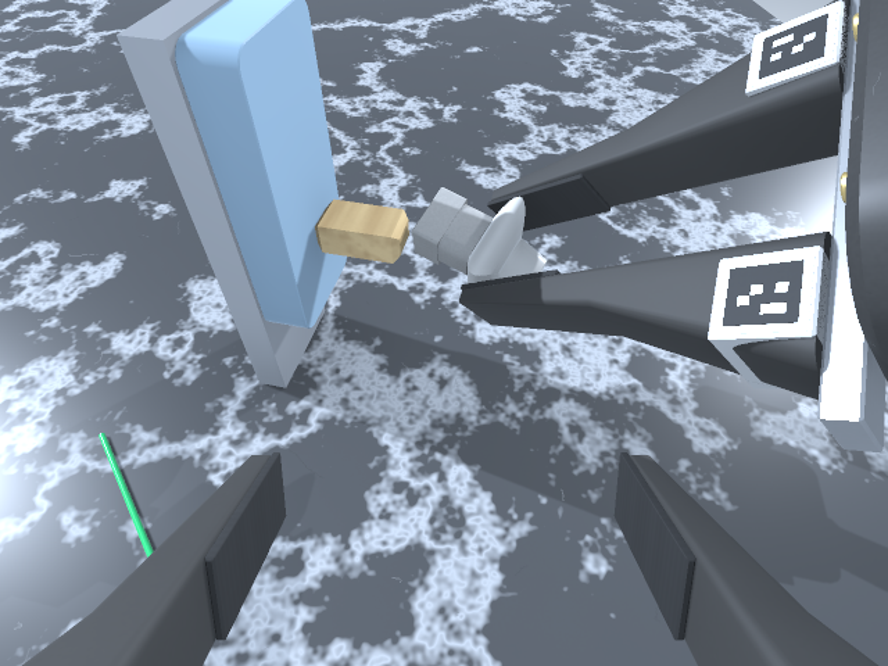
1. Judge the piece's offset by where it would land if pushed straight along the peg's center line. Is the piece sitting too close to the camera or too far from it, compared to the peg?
Too far
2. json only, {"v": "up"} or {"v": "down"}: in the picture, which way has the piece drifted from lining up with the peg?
{"v": "up"}
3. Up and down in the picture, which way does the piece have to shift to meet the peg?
Down
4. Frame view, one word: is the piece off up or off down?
up
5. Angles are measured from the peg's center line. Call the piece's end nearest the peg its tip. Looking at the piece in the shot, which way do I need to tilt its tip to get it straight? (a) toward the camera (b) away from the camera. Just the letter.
a
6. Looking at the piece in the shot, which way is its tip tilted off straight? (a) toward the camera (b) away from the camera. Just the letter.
b
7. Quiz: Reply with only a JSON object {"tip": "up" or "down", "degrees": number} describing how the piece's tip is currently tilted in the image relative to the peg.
{"tip": "up", "degrees": 17.6}
